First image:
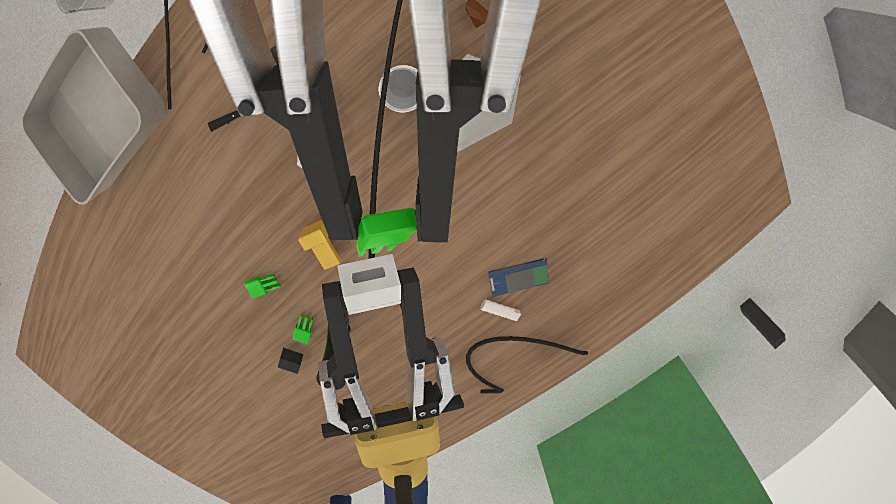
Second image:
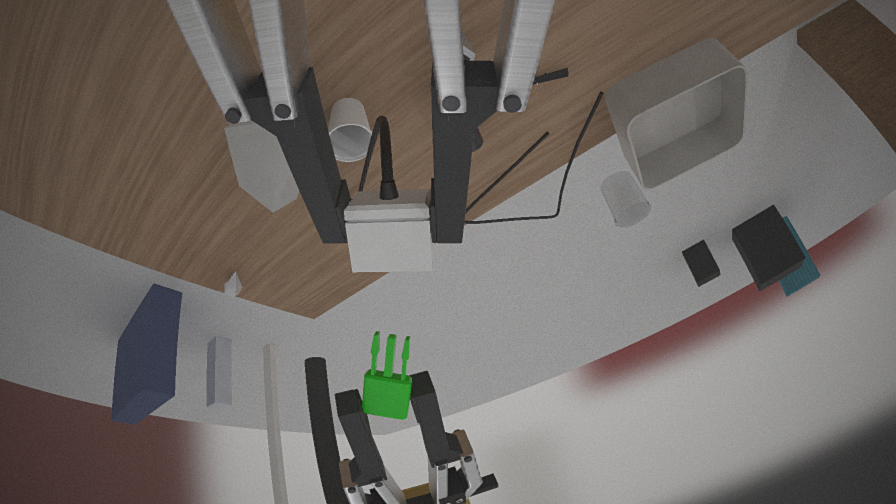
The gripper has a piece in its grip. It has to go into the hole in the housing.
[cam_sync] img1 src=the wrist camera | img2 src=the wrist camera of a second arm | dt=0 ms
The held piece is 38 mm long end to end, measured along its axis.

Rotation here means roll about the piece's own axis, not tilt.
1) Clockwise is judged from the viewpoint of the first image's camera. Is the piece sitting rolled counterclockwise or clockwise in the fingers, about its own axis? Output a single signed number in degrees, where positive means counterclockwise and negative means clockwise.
17
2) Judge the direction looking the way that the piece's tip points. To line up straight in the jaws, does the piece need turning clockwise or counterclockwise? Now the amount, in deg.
clockwise, 17 deg
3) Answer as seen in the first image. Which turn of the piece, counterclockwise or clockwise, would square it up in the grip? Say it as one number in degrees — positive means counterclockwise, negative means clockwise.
-17
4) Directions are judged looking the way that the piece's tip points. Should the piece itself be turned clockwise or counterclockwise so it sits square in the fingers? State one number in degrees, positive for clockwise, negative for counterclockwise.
17
